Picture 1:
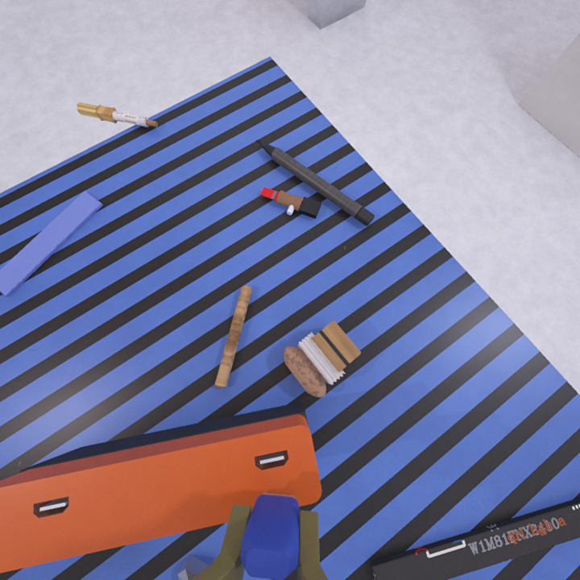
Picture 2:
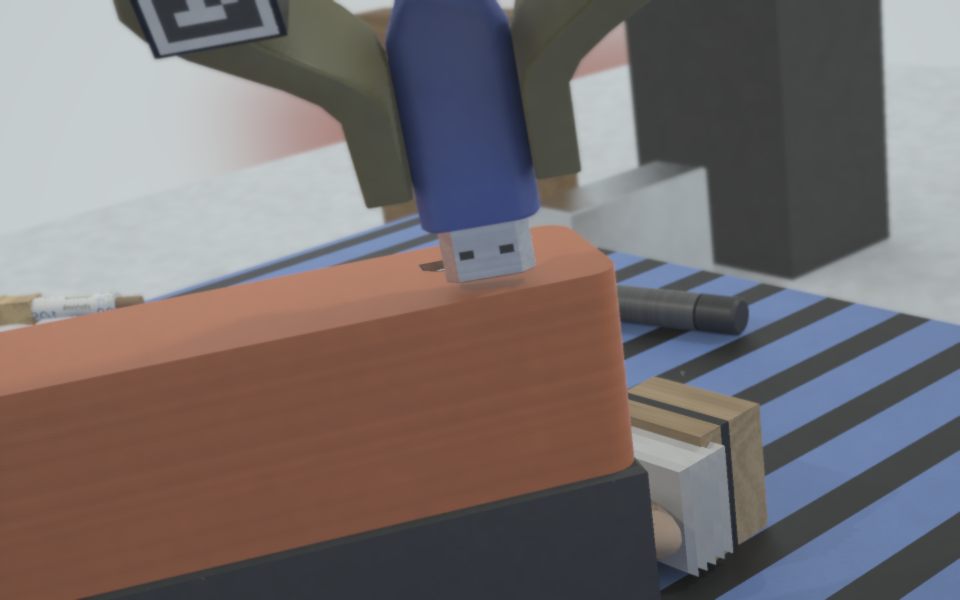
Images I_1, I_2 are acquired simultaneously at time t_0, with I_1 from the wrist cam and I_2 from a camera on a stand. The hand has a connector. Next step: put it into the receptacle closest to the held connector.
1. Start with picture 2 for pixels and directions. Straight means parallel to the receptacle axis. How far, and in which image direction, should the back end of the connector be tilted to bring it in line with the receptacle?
3° to the right
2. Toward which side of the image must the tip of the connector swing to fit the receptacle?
Left
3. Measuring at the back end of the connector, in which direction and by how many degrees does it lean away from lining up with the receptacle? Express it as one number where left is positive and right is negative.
+3°
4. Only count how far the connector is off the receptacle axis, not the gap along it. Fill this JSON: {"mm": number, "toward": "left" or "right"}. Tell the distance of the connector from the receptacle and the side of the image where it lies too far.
{"mm": 3.5, "toward": "right"}
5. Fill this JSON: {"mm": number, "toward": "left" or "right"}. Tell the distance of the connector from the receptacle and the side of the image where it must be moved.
{"mm": 3.5, "toward": "left"}
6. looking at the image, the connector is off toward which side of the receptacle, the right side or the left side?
the right side
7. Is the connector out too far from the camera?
No
